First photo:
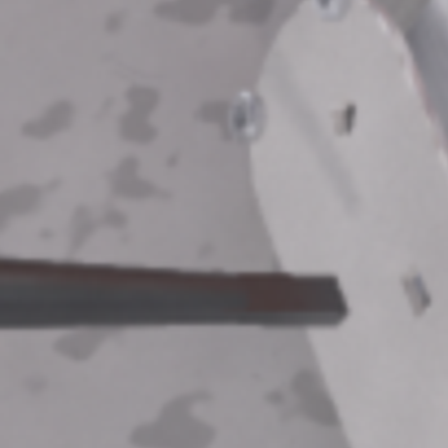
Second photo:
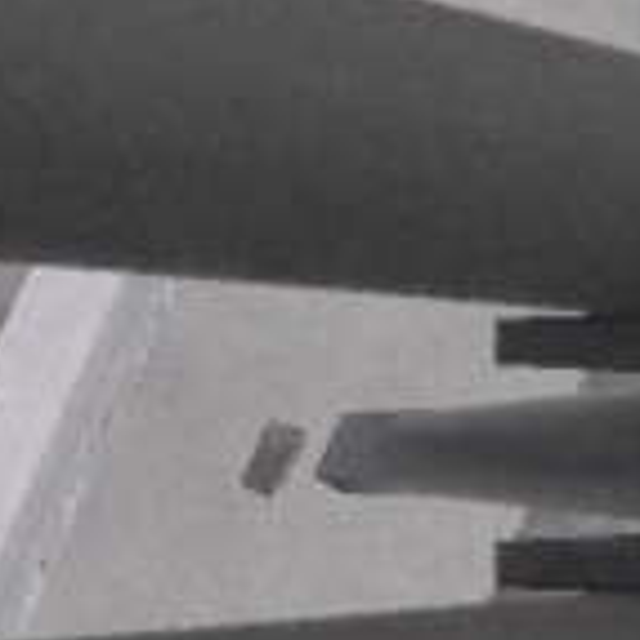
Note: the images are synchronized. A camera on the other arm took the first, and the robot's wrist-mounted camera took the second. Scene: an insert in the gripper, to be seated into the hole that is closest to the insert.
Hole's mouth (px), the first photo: (415, 291)
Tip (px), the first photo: (337, 300)
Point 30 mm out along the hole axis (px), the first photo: (171, 284)
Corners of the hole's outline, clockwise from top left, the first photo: (414, 261), (431, 303), (417, 320), (400, 279)
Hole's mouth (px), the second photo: (274, 458)
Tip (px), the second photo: (341, 453)
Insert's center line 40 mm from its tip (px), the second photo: (616, 453)
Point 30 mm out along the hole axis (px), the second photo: (444, 459)
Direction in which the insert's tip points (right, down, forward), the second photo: [-0.51, 0.00, 0.86]
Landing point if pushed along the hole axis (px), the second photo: (290, 453)
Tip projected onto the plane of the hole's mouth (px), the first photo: (414, 302)
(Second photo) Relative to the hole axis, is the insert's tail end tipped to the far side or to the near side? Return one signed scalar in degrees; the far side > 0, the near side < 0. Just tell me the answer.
0
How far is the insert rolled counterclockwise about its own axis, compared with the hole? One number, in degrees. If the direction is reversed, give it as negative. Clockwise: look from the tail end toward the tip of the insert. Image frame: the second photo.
-1
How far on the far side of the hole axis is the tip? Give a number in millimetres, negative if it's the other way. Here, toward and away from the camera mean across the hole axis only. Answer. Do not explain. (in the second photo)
1.3
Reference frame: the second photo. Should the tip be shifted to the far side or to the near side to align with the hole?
Near side
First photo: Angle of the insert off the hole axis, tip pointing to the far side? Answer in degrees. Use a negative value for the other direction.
0
